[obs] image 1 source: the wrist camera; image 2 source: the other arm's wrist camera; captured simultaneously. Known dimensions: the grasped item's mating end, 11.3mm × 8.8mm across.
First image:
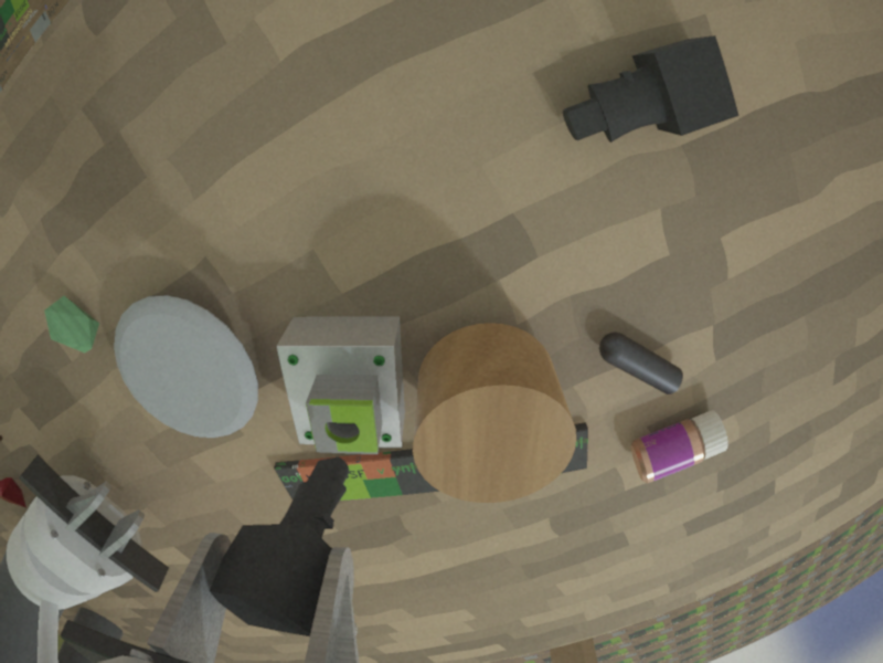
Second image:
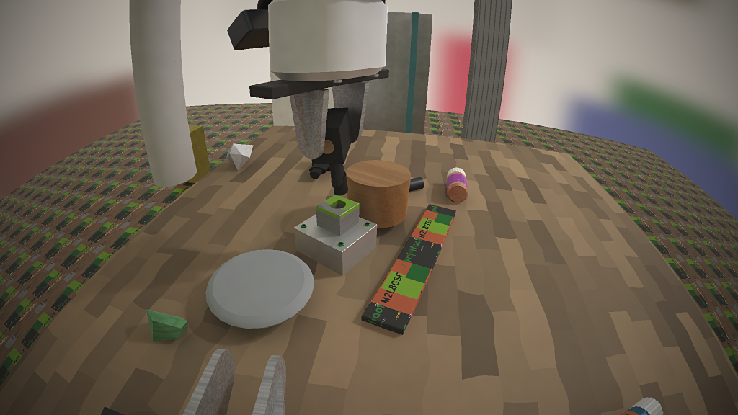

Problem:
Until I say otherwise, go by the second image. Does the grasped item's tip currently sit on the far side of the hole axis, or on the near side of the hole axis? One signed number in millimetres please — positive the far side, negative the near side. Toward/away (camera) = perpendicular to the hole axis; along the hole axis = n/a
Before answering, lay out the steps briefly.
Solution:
The second image: leading end at (340, 190), hole at (337, 204)
The first image: leading end at (334, 464), hole at (342, 430)
Let g be the gap along the axis, d the offset away from the second image's camera, and s the offset to the right in the second image
s ≈ 2.2 mm
In the second image it looks 9.6 mm out along the axis: 0.87 g + 0.5 d = 9.6
In the first image it looks 11.7 mm out along the axis: 0.69 g - 0.62 d + 0.38 s = 11.7
Solving: g = 12.9 mm, d = -3.2 mm
Final answer: -3.2
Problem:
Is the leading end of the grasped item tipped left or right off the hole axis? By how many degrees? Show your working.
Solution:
Leading end at (340, 190)
50 mm back along its center line: (330, 127)
If it were straight, that would be at (339, 122)
The difference has a component of 9.1 px left
At about 1.59 px/mm, that's 9.1 / 1.59 = 5.7 mm
Its tail end leans asin(5.7 / 50) = 7° that way, so its leading end points right
Final answer: 7° right
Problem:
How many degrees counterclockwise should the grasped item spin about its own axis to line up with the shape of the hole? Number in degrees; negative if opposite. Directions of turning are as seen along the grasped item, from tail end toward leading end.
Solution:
-27
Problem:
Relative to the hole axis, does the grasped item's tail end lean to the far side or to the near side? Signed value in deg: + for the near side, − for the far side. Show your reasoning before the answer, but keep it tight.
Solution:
If it were straight, the grasped item would be seen about 62° from end-on
It's seen about 52° from end-on
Its tail end leans 62 - 52 = 10° to the near side, so its leading end points to the far side
Final answer: 10
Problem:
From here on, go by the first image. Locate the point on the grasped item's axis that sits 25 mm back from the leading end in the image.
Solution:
(303, 523)
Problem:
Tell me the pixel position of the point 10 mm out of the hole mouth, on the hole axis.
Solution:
(337, 450)
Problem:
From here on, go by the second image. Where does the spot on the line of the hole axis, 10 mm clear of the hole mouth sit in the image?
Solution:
(337, 192)
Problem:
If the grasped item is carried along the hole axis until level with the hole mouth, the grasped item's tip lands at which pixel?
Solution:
(340, 206)
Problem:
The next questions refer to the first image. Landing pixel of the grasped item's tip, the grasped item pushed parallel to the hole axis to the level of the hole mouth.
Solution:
(340, 438)
